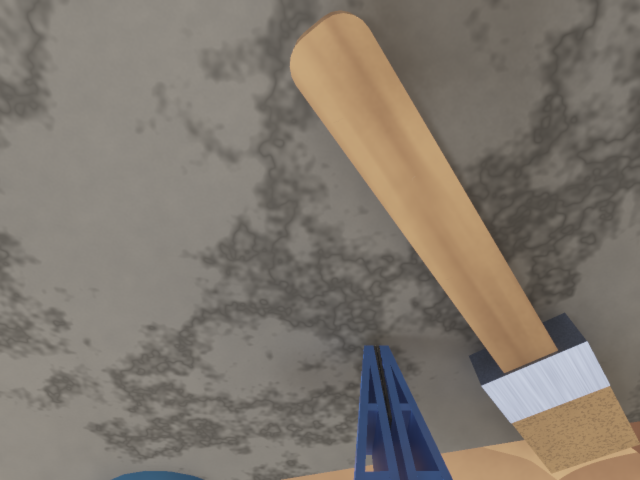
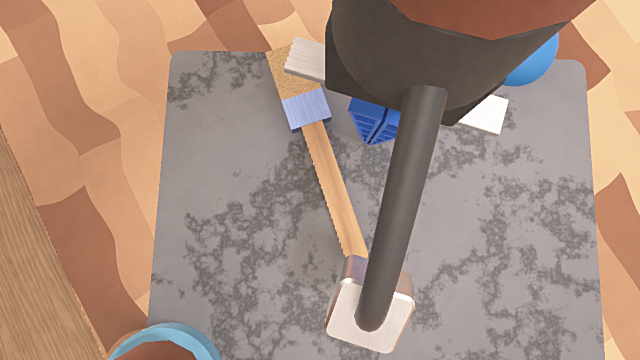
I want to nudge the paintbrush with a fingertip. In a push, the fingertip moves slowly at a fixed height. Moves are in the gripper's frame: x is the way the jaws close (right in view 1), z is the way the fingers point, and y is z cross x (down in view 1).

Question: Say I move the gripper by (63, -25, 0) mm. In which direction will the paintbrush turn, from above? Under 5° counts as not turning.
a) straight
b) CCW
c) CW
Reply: c

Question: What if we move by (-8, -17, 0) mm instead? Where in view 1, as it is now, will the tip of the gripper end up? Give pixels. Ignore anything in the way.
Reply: (352, 325)
